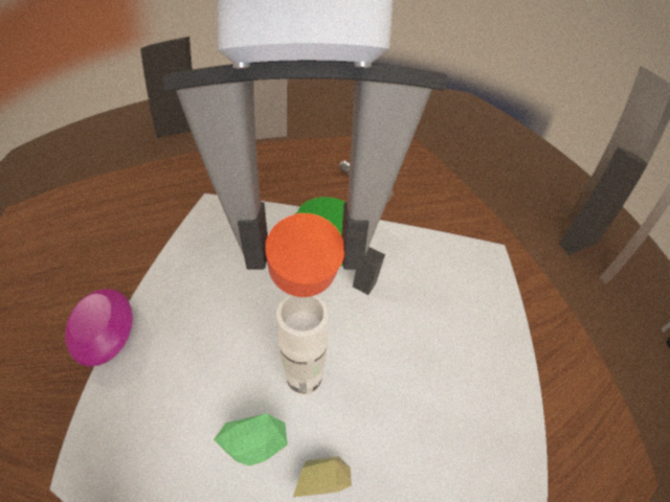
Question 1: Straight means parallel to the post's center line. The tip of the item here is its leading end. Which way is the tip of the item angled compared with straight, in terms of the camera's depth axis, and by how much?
Away from the camera, 17°

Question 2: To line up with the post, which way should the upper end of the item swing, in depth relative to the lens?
Away from the lens

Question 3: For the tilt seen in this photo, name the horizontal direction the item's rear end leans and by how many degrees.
Right, 3°

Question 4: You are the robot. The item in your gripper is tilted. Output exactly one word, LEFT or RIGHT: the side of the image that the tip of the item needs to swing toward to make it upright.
RIGHT

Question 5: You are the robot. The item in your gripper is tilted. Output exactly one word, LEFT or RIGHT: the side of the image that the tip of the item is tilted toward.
LEFT

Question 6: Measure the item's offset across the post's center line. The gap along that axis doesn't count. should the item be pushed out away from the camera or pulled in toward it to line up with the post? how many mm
pulled in toward the camera, 8.1 mm

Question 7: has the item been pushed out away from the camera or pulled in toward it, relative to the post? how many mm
pushed out away from the camera, 8.1 mm
